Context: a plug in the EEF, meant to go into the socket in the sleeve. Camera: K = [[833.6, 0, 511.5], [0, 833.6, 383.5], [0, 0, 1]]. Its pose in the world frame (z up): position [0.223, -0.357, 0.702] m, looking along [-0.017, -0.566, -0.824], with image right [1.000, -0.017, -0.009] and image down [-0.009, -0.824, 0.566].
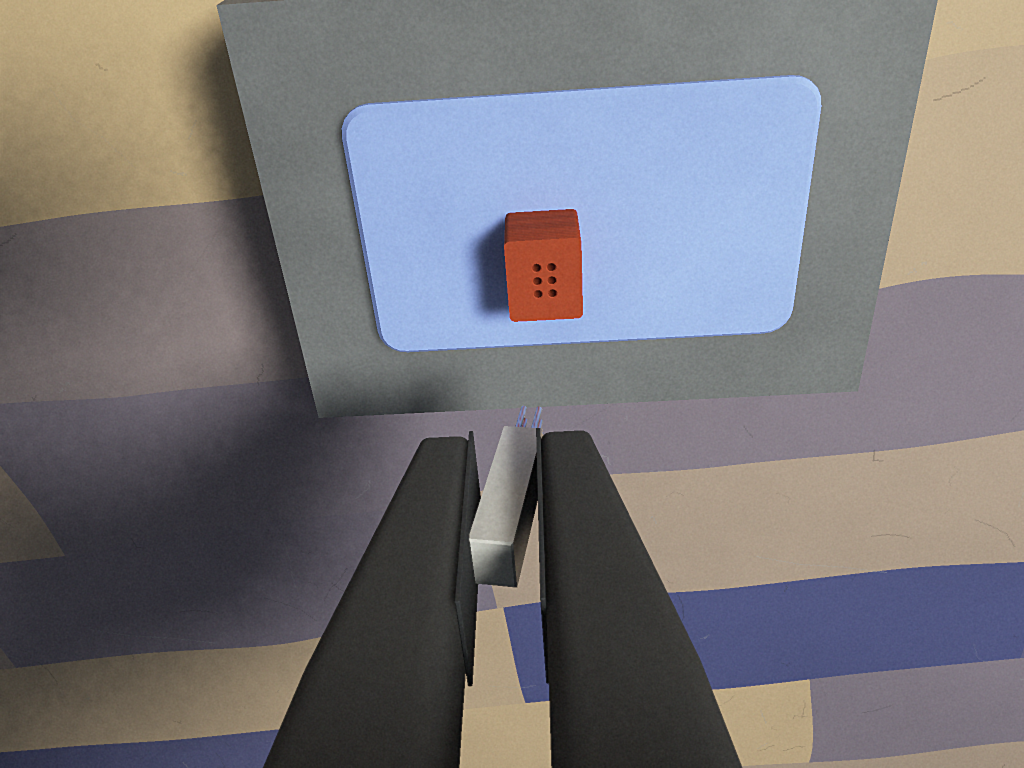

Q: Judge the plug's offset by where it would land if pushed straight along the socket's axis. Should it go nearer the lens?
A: Yes
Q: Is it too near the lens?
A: No
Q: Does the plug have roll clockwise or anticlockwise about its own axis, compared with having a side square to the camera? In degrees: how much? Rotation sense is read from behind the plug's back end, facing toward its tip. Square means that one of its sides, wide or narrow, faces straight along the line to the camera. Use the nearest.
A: 15 degrees anticlockwise
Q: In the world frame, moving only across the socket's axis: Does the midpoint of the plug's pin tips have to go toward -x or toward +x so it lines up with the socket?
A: +x
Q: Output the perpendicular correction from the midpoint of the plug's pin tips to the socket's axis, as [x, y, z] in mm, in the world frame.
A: [2.4, 16.0, 0.0]
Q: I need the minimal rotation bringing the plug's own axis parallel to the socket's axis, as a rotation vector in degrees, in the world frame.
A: [0, 10, 0]
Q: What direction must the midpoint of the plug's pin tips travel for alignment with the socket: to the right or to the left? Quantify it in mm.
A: 2.8 mm right
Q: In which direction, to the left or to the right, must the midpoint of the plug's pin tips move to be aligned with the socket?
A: Right
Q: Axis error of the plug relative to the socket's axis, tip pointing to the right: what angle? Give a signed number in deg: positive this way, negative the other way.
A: 10
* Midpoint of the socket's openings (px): [544, 281]
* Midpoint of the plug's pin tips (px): [532, 420]
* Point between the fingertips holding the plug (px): [508, 470]
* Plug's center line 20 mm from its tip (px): [509, 502]
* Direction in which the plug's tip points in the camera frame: [0.19, -0.56, 0.80]
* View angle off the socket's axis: 27 degrees
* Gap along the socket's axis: 19.1 mm
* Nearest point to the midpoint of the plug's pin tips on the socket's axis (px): [547, 338]
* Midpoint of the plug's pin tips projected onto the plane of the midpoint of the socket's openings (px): [531, 358]
